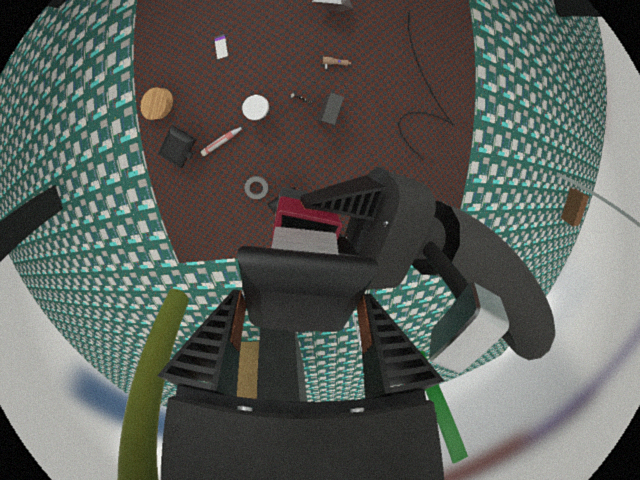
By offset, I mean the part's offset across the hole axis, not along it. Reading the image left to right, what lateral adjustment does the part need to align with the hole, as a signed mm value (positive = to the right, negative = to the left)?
+2.3 mm
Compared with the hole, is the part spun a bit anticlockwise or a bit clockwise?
anticlockwise
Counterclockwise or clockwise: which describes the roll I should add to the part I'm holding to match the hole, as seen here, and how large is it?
Clockwise, 7°.
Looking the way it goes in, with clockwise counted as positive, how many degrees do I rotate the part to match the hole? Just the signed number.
+7
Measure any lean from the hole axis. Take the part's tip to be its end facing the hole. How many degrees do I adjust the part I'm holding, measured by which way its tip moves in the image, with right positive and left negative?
-7°
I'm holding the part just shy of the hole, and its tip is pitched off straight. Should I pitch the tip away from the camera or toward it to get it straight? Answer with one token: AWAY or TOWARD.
AWAY
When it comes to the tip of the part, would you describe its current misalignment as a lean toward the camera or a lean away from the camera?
Toward
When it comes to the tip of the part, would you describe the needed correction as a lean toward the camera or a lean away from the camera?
Away
